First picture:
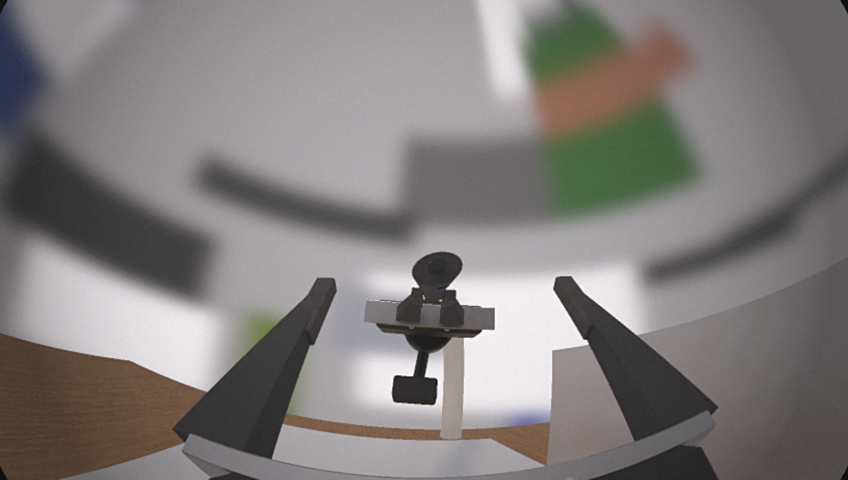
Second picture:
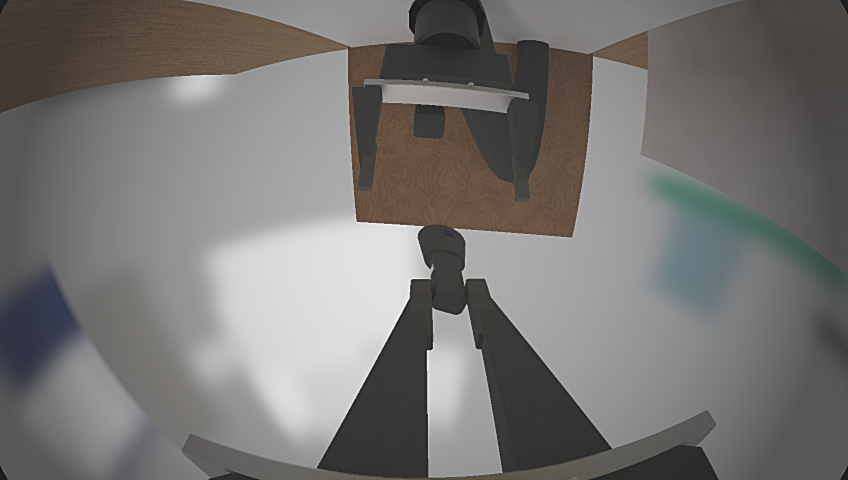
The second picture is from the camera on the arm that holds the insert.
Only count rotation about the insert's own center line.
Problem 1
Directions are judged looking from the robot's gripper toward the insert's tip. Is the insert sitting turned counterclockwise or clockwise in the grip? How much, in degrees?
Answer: clockwise, 20°
